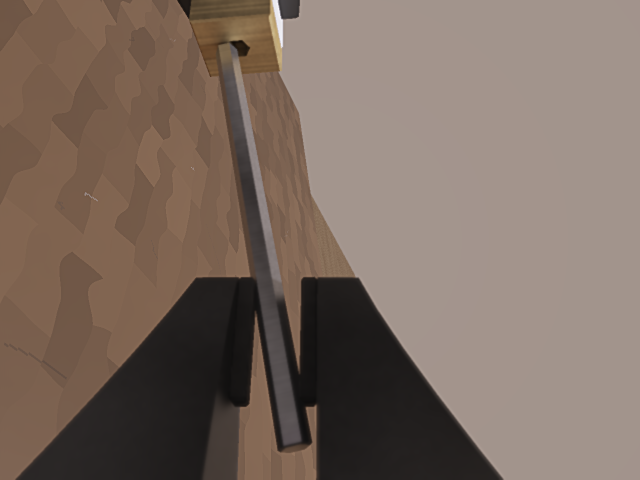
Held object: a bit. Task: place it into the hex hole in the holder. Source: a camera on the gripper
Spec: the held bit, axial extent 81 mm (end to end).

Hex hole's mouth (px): (238, 48)
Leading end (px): (226, 51)
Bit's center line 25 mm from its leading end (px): (241, 136)
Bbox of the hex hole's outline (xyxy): [226, 40, 249, 57]
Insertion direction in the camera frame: [-0.03, -0.90, 0.44]
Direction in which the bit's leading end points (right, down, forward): [-0.20, -0.82, 0.53]
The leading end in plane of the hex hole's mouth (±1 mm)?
Yes
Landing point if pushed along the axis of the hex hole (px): (226, 49)
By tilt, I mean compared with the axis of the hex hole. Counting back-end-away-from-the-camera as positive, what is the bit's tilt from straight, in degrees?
-9 degrees
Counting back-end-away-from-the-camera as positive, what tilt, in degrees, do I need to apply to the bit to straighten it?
9 degrees
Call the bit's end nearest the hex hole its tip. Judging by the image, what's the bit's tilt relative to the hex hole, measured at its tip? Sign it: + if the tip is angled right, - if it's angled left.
-9°
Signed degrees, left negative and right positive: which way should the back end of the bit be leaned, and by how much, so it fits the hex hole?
-9°
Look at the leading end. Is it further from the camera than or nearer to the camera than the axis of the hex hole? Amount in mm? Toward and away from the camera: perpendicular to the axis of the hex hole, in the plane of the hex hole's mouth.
0.6 mm further
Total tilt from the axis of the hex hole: 12°
